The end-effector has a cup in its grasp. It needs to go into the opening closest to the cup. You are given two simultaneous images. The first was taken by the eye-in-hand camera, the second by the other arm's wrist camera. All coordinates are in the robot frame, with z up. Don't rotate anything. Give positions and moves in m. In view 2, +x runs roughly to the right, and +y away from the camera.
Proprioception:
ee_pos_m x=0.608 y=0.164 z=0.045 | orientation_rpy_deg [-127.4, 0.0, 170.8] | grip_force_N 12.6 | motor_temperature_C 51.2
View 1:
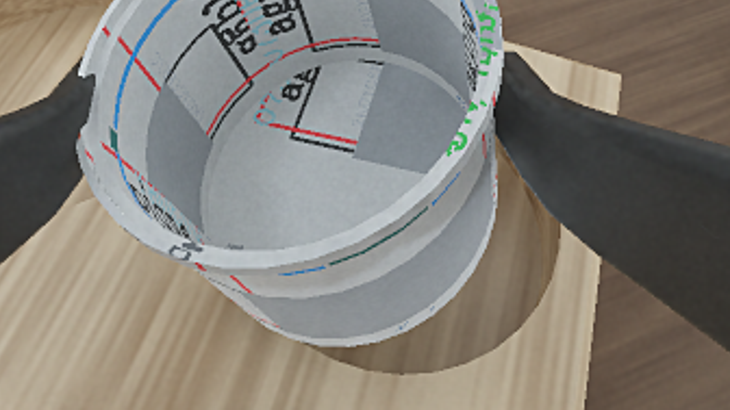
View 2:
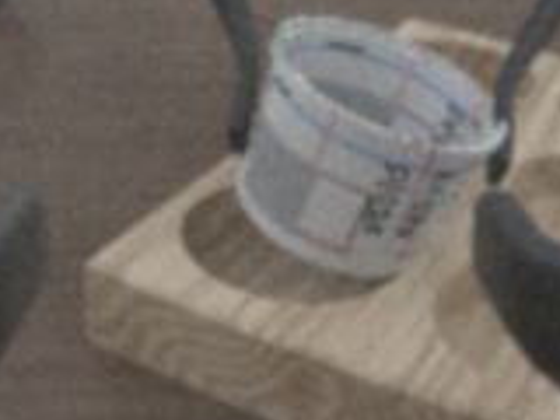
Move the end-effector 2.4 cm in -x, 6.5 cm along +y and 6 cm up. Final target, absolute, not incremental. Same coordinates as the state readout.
x=0.584 y=0.229 z=0.105
